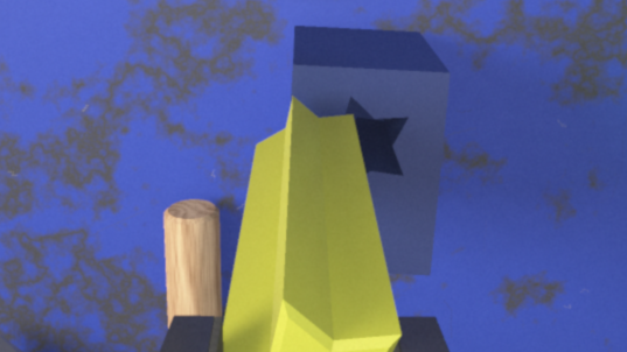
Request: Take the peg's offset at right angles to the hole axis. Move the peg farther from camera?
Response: Yes

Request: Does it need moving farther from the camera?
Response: Yes.

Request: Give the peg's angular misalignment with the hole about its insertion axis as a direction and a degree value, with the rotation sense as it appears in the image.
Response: anticlockwise 3.1 deg

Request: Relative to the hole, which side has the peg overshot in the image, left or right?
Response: Left
